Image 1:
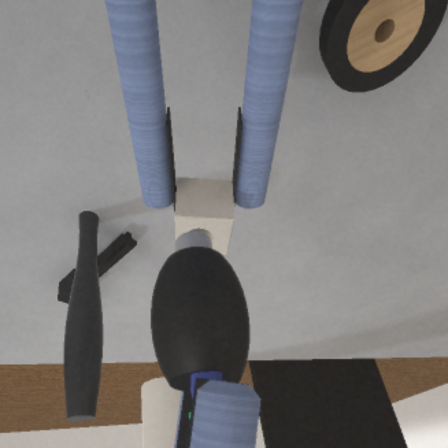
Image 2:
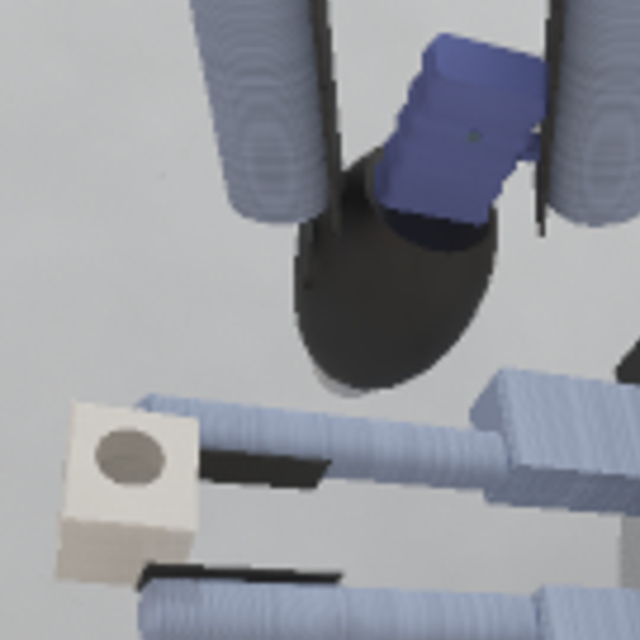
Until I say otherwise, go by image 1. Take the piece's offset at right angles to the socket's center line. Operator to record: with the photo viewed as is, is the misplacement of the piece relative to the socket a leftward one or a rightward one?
Leftward
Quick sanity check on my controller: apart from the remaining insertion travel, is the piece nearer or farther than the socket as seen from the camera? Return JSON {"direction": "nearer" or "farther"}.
{"direction": "nearer"}
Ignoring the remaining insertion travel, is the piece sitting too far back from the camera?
No.
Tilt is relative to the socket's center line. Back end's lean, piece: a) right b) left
a
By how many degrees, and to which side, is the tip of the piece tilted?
5° to the left
